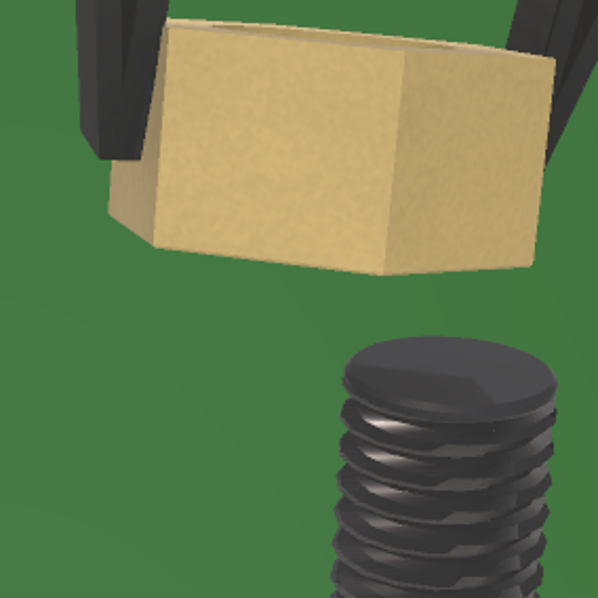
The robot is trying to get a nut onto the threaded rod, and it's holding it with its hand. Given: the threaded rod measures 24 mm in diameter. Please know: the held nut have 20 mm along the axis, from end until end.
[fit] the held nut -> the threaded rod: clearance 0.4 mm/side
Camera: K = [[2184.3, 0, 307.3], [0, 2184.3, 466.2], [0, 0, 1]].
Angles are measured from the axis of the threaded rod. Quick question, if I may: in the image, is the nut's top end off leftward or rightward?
It is off 2° rightward.
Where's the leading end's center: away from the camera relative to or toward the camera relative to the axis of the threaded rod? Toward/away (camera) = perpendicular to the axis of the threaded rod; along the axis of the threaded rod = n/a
Toward
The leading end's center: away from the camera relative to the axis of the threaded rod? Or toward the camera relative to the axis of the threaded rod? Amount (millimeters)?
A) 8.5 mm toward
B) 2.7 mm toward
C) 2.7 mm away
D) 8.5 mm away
A
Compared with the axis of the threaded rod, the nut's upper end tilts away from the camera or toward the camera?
Away
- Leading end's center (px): (315, 241)
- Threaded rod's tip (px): (451, 369)
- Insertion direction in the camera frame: [-0.04, 0.92, 0.38]
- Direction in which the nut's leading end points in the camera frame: [-0.09, 0.97, 0.23]
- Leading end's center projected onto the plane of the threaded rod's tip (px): (308, 388)
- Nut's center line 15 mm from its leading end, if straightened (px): (322, 94)
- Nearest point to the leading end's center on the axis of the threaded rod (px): (461, 226)
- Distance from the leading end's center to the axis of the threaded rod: 17.1 mm
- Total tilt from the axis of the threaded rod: 10 deg
